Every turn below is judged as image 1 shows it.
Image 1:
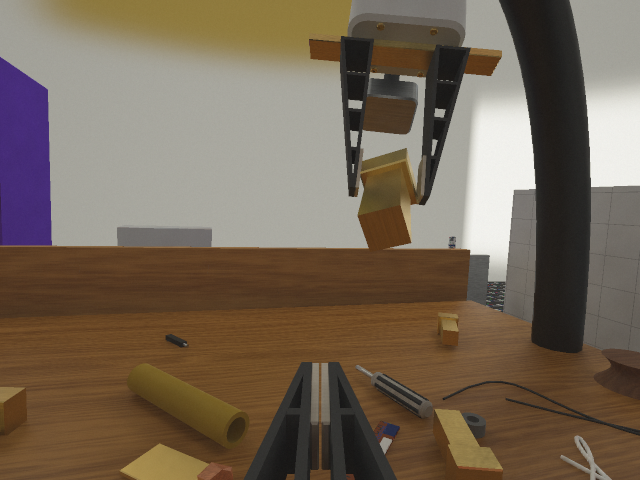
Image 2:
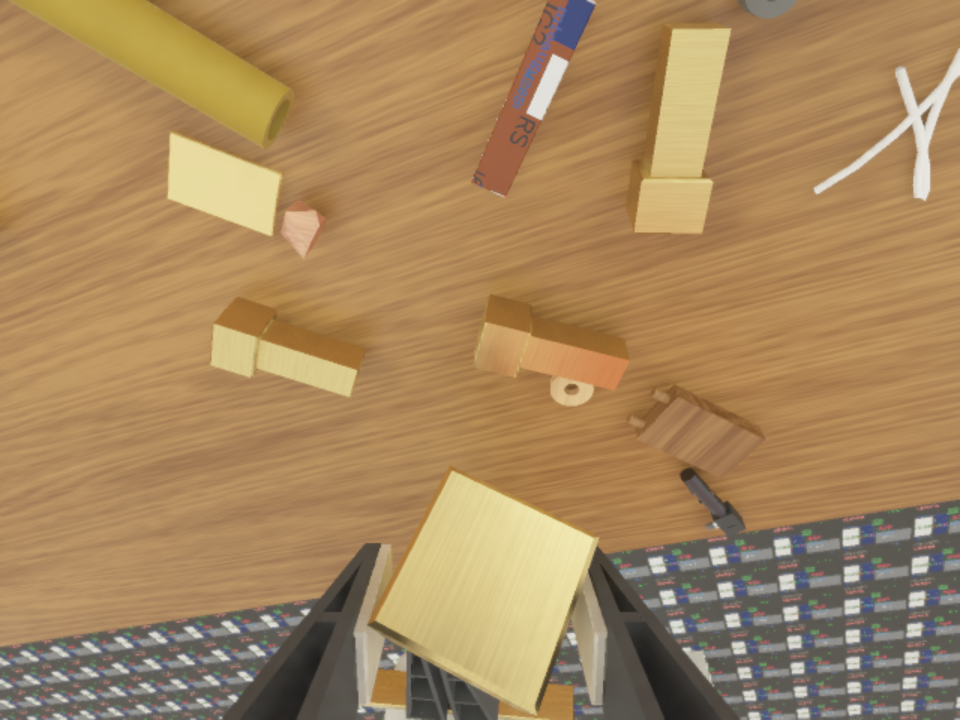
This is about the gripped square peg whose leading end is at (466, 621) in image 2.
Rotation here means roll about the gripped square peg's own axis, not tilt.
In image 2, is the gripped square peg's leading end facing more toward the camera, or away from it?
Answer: Away

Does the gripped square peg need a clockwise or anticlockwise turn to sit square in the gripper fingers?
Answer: Clockwise
